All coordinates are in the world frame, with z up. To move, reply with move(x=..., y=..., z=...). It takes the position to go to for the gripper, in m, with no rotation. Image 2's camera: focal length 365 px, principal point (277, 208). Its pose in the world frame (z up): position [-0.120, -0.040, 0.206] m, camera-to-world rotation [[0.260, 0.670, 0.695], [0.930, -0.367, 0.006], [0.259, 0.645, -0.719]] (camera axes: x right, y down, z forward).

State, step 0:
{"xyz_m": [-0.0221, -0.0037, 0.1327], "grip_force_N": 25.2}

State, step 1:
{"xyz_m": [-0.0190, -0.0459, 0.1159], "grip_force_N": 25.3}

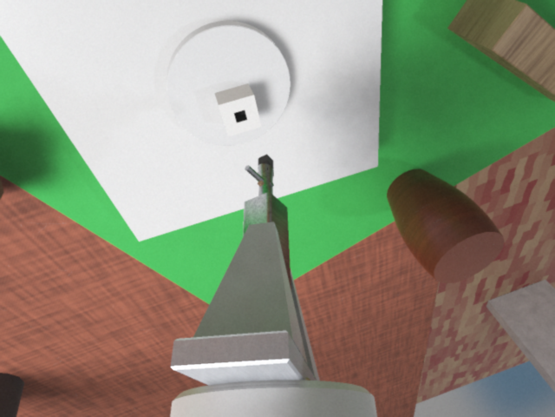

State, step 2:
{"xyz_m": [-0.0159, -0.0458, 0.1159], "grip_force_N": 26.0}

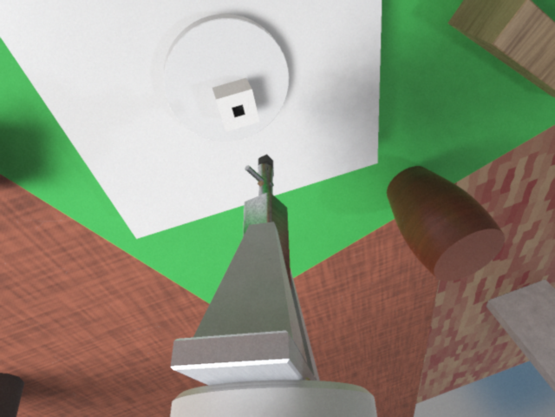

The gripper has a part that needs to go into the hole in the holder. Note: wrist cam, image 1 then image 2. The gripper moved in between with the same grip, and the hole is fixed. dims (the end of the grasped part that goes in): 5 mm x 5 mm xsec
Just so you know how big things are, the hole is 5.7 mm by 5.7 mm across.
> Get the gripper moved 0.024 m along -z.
move(x=-0.0159, y=-0.0458, z=0.0919)

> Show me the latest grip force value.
26.0 N
